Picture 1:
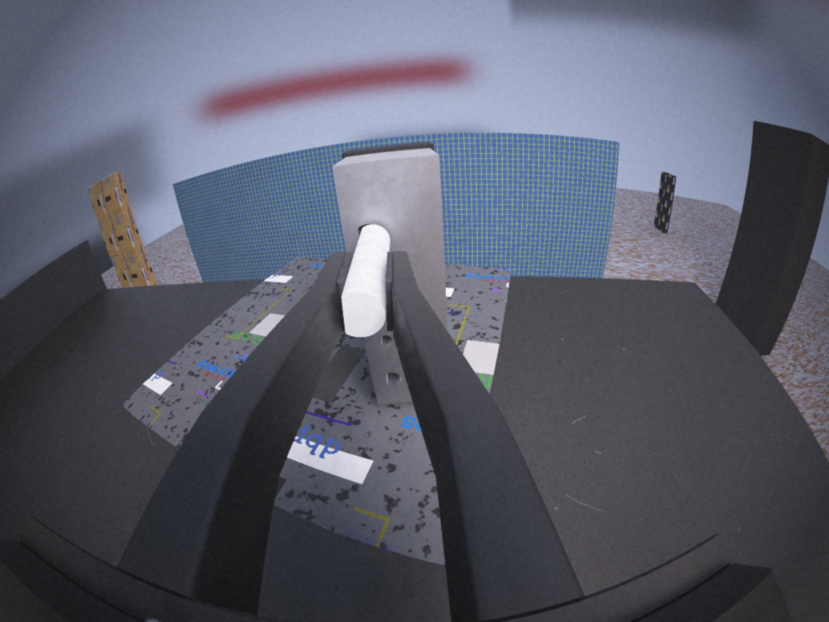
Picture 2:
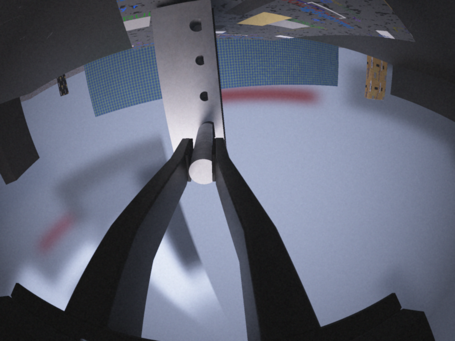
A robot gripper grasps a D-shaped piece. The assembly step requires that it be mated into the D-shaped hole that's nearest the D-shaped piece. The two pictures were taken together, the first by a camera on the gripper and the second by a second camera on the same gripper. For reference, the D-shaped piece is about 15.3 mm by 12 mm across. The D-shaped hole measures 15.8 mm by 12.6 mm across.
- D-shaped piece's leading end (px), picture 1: [372, 240]
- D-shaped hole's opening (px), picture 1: [369, 240]
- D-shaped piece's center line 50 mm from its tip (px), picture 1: [362, 296]
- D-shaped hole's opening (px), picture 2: [209, 130]
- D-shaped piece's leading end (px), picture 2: [207, 132]
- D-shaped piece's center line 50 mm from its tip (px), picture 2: [204, 161]
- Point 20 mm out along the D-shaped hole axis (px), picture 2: [208, 139]
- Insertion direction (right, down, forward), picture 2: [-0.06, -0.53, 0.85]
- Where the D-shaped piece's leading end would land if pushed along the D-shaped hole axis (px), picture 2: [207, 131]
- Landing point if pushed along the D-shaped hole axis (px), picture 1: [373, 239]

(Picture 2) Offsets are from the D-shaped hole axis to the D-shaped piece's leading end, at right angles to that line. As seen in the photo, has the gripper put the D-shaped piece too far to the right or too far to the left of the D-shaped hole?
It has put it too far to the left.

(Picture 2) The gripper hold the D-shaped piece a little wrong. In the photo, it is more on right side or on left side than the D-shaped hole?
Left side

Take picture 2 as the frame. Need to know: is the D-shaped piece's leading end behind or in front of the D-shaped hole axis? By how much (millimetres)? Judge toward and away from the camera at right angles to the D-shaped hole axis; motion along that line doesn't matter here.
Behind, 1 mm

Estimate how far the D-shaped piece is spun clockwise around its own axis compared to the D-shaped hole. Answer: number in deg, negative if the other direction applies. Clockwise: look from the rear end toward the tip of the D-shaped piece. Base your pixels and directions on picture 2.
6

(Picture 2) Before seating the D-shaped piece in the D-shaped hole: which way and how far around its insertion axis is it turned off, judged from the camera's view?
clockwise 6°
